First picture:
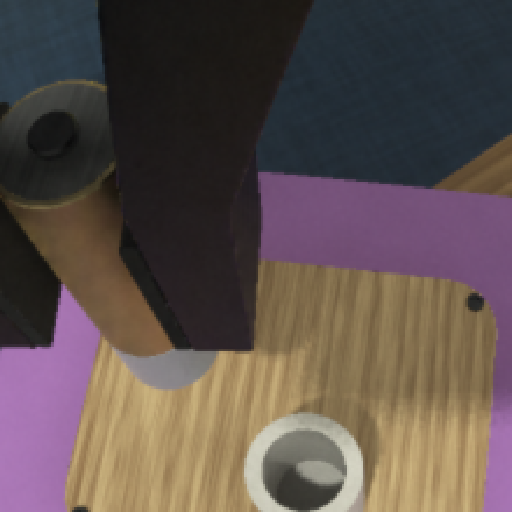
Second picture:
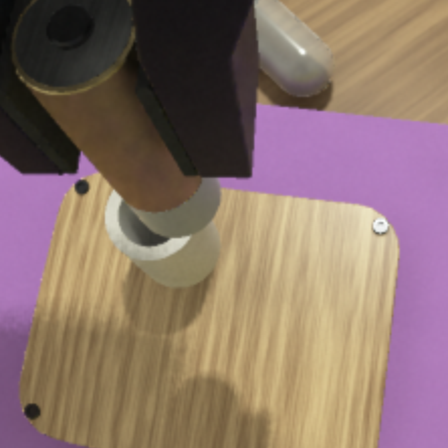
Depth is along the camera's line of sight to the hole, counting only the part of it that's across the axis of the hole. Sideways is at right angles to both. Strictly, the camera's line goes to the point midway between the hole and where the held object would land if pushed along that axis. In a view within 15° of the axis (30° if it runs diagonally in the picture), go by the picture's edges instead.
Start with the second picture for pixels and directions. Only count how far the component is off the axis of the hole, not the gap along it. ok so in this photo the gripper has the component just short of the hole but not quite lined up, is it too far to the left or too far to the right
too far to the right

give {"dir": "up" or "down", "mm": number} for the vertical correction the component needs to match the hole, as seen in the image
{"dir": "up", "mm": 9}
